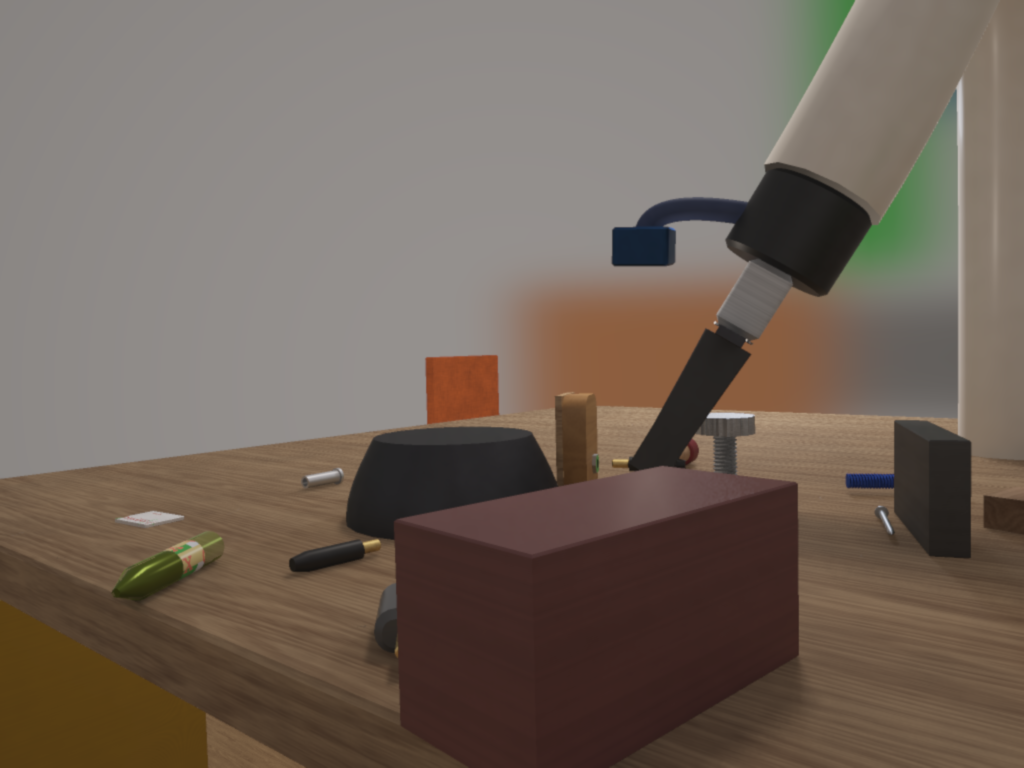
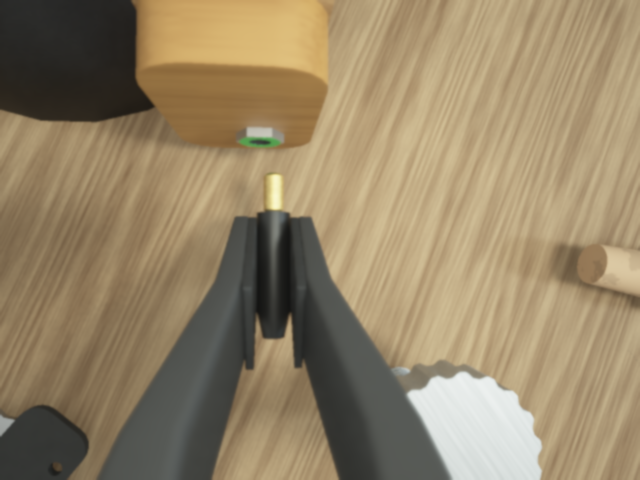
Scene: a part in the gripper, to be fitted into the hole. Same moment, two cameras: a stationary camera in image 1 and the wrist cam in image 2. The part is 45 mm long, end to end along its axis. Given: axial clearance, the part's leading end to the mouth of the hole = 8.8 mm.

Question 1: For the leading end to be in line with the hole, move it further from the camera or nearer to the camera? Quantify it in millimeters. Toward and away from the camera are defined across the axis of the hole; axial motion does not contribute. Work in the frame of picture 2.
0.3 mm nearer
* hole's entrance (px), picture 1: (597, 463)
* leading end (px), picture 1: (612, 463)
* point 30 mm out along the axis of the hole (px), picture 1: (645, 464)
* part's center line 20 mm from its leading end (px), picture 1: (643, 464)
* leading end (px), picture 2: (273, 173)
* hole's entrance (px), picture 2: (260, 142)
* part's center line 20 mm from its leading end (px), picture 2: (273, 244)
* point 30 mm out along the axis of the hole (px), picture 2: (260, 249)
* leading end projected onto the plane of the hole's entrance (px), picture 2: (273, 143)
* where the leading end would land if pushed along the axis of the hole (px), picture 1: (598, 463)
